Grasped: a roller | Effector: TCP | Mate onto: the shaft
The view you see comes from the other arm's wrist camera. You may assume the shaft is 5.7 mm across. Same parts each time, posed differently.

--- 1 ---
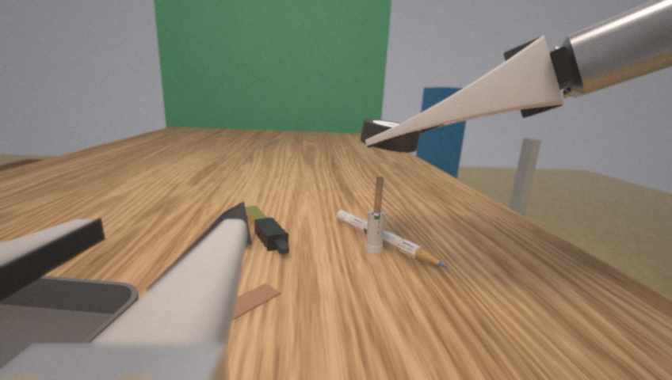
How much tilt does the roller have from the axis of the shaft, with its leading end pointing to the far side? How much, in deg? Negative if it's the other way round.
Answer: 2
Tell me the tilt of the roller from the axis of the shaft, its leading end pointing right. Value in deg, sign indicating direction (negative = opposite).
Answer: -7

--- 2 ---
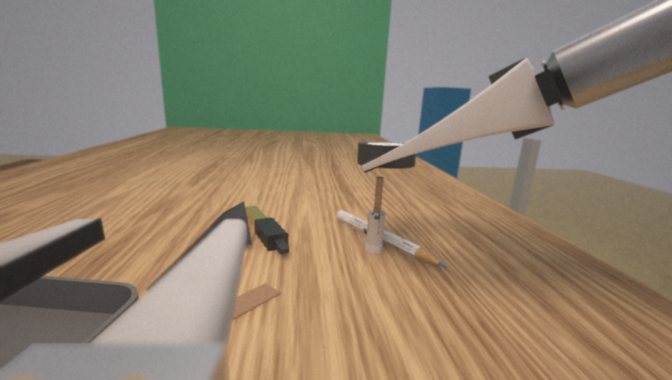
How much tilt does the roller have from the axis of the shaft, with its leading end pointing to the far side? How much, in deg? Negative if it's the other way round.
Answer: -5
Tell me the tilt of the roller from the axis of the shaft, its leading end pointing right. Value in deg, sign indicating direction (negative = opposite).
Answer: 2

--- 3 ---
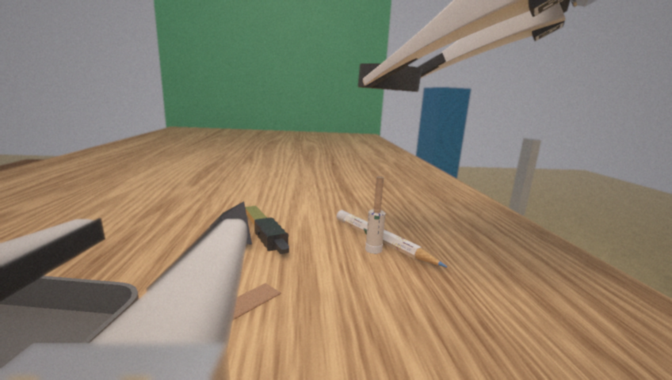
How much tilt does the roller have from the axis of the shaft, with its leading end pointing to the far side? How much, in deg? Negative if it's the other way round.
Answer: 1
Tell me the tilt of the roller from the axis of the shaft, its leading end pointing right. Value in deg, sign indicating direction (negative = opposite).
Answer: -2

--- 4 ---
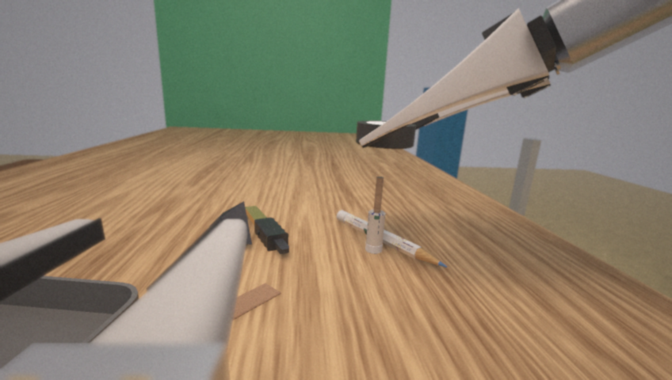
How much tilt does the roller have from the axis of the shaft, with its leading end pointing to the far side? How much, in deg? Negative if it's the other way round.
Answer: 0
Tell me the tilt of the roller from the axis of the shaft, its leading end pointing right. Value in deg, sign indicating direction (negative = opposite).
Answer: 0

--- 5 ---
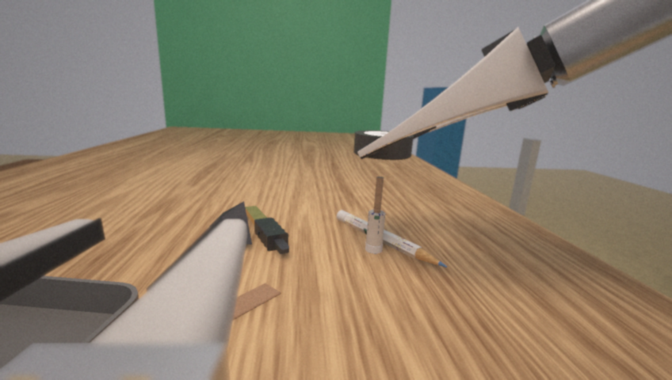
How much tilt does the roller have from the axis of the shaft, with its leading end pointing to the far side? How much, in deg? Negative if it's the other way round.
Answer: 0
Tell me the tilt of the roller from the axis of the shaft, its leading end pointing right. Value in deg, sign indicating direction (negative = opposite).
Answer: 0

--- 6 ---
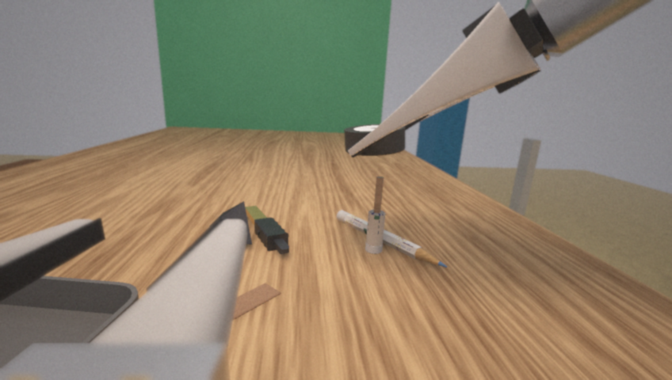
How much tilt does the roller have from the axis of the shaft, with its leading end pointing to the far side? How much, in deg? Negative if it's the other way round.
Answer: 2
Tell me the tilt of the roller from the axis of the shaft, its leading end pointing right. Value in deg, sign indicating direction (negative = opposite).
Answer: 6

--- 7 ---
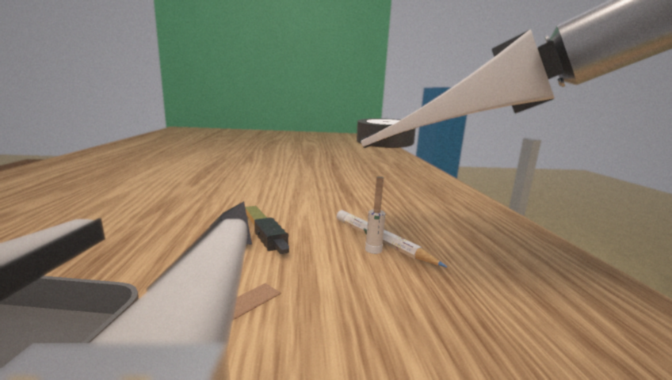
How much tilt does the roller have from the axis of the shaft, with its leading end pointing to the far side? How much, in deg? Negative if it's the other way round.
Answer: 3
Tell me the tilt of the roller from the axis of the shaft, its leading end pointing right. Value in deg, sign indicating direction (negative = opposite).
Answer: 1

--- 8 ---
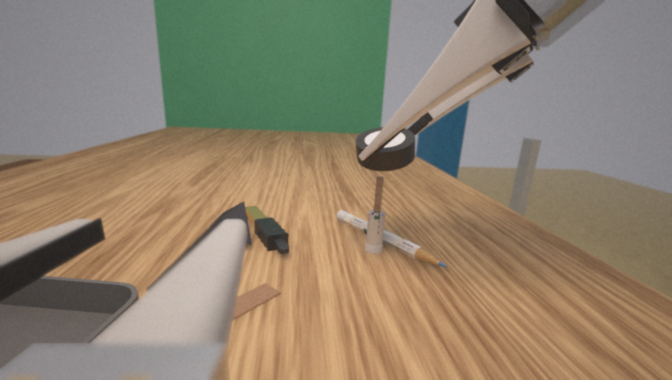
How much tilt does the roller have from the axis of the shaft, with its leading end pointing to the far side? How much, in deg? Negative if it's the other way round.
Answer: 18
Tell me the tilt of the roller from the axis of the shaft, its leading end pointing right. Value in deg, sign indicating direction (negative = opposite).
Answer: 7
